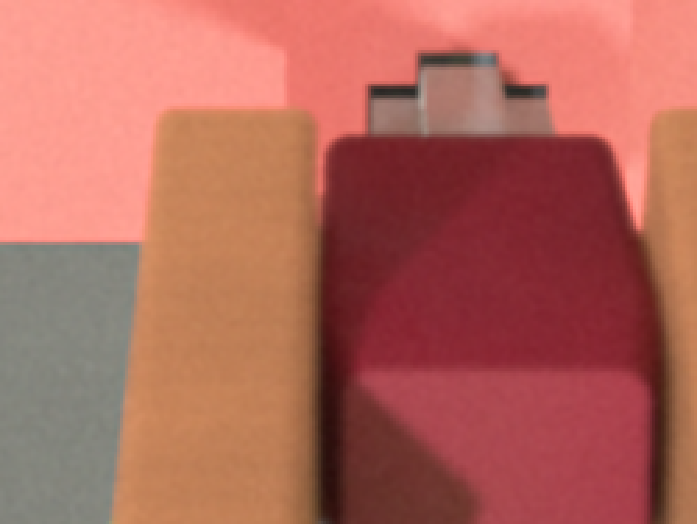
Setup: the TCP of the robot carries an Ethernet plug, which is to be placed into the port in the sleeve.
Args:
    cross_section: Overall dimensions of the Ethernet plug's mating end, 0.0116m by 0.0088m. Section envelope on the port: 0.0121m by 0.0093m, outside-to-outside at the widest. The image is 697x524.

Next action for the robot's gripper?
It's lined up and straight, so push it straight in.

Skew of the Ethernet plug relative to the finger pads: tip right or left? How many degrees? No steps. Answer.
0 degrees

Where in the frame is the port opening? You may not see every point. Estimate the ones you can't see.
[457, 134]

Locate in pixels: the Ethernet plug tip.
[458, 145]

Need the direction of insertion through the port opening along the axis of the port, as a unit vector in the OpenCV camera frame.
[0.00, -0.20, 0.98]

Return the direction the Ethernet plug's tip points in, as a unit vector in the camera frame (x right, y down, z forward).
[0.00, -0.20, 0.98]

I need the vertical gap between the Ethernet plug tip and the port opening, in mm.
2.1 mm

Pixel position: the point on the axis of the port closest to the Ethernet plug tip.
[458, 145]

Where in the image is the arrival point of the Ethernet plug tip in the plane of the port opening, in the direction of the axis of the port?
[457, 134]
